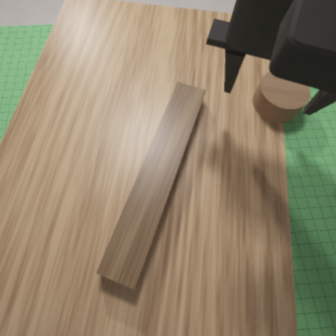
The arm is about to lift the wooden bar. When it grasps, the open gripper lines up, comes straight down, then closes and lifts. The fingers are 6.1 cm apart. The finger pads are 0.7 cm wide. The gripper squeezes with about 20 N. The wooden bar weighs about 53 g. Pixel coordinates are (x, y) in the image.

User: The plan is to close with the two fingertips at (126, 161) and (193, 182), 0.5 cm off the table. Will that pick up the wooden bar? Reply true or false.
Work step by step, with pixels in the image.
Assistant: Way in: clear.
The fingers overlap it by 1.2 cm from their tips.
Width at the pads: 2.8 cm
Once gripped, the pads press on it head-on.
Weight: about 53 g
Center of mass: (159, 170), 0.0 cm horizontally from the middle of where it's gripped
The pads can hold that.
Answer: true
